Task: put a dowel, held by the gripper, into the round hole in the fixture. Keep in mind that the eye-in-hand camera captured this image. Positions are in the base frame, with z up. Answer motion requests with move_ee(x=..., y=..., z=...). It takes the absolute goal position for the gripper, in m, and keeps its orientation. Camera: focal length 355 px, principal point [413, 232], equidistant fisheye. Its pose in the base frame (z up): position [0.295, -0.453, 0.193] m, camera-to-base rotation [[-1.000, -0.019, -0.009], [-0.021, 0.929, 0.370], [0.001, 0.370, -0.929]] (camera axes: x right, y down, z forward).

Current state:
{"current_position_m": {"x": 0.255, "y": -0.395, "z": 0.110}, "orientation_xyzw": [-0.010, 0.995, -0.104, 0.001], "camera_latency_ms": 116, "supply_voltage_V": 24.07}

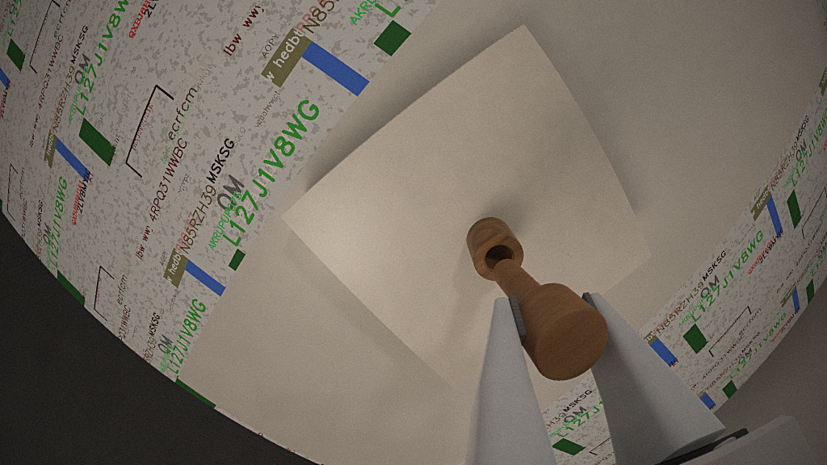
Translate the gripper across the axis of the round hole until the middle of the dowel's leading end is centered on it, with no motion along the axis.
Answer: move_ee(x=0.256, y=-0.396, z=0.110)
